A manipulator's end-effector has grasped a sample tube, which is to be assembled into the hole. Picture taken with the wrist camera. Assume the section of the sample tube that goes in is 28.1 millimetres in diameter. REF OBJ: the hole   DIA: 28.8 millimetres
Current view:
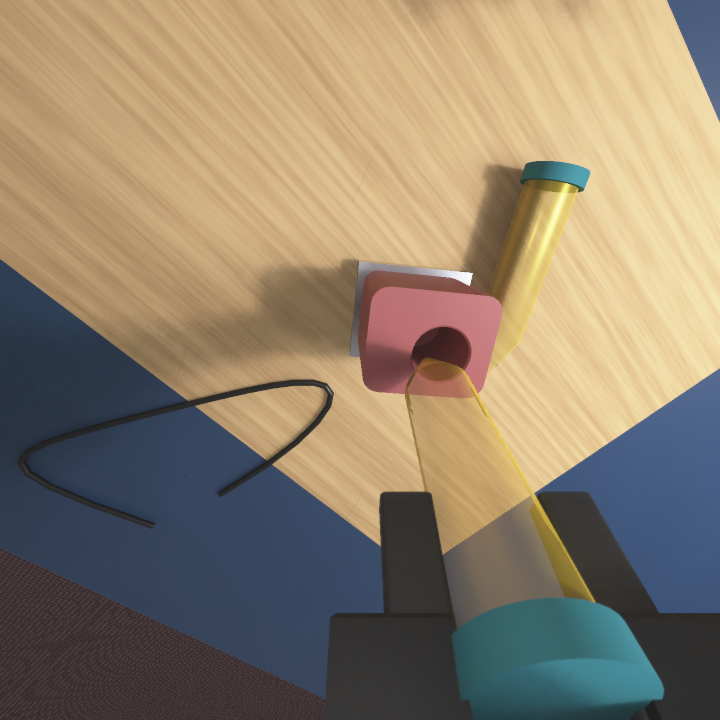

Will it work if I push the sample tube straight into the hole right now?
No. Swing the sample tube's rear end 3° right and 6° up in the image, pivoting on its tip. Move the sample tube 7.1 mm right and 3.4 mm up in the image. Then slide it straight in.

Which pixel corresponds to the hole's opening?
[440, 355]

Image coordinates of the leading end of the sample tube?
[427, 364]

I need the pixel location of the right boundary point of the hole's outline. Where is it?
[469, 354]

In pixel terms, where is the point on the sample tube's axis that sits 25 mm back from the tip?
[437, 391]

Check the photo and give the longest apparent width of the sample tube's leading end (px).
15

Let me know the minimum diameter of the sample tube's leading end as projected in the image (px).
12

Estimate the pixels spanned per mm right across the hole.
2.0

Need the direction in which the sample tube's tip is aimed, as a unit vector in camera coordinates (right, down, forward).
[0.00, -0.46, 0.89]

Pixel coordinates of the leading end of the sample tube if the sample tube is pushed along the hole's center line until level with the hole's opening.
[426, 362]

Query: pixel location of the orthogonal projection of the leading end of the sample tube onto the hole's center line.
[442, 357]
